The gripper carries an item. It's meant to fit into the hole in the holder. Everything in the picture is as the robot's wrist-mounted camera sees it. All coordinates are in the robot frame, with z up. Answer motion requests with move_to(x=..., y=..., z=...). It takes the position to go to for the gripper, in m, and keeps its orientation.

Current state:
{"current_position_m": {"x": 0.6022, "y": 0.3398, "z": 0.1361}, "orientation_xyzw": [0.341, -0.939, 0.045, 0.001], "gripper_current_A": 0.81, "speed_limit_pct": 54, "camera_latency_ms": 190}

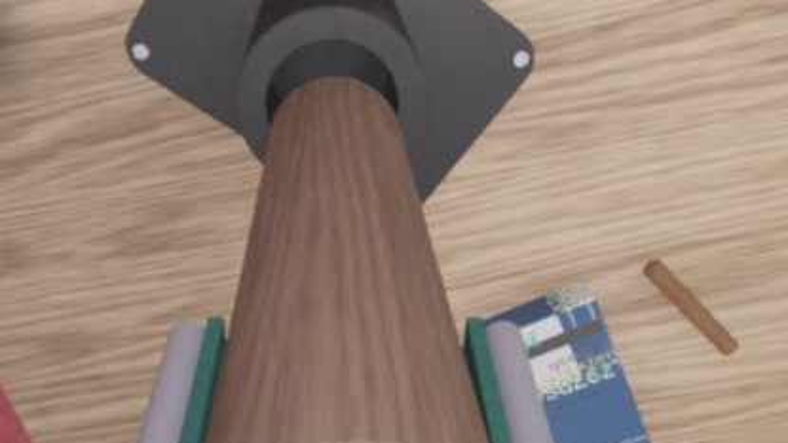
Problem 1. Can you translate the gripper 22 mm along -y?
move_to(x=0.6022, y=0.3178, z=0.1361)
